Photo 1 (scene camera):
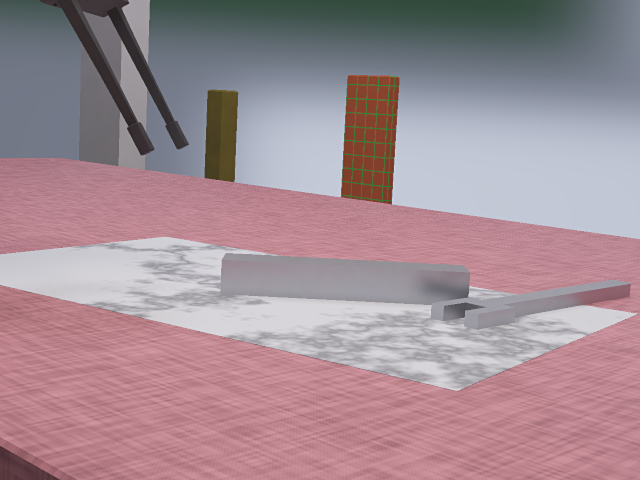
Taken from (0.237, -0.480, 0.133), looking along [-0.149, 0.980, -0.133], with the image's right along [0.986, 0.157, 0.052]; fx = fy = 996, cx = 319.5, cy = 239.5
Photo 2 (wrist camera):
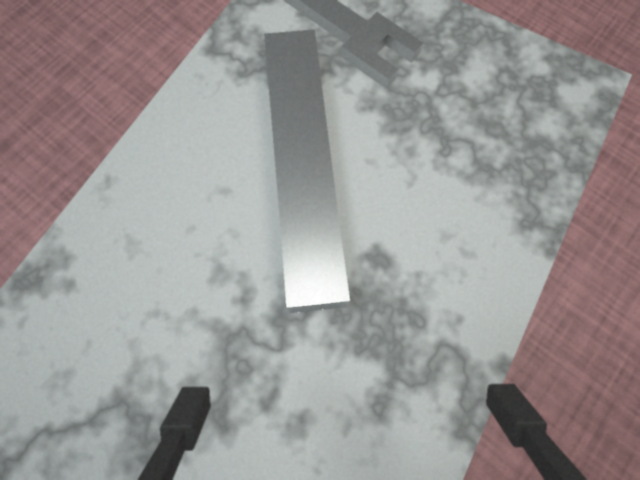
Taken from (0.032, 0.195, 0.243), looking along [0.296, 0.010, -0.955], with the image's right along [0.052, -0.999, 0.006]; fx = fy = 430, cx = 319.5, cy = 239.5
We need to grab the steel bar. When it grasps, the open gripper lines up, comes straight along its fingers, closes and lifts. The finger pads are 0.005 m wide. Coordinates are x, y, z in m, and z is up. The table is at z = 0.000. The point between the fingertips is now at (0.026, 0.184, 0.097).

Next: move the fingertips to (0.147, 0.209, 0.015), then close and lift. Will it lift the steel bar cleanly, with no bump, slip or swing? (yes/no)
yes
